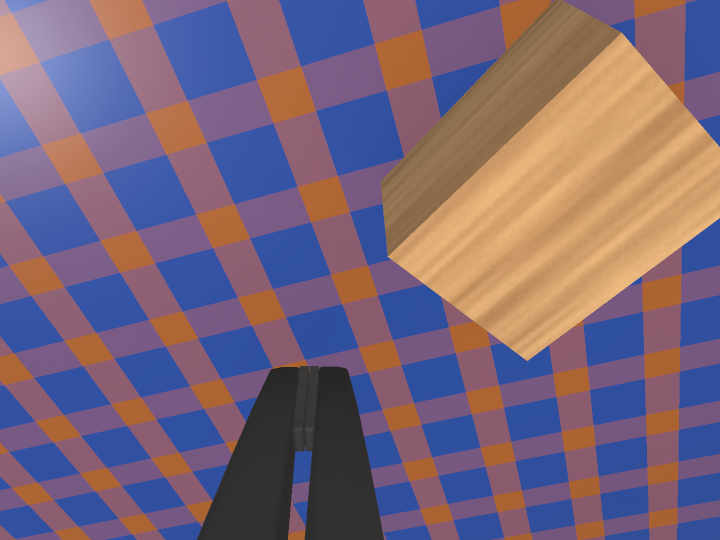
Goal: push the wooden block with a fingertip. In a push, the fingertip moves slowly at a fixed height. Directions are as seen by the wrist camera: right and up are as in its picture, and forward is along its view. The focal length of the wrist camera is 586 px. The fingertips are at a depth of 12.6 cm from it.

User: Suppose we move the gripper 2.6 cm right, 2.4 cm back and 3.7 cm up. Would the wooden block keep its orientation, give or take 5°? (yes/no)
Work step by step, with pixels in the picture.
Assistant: The push goes from (310, 376) to (447, 191).
In the picture, it goes mostly up.
The center of mass is at (541, 185). Projected to the push's height, it's at (534, 173).
The push's line passes left of the center of mass.
Pushing up, left of the center of mass, turns it clockwise.
Answer: no
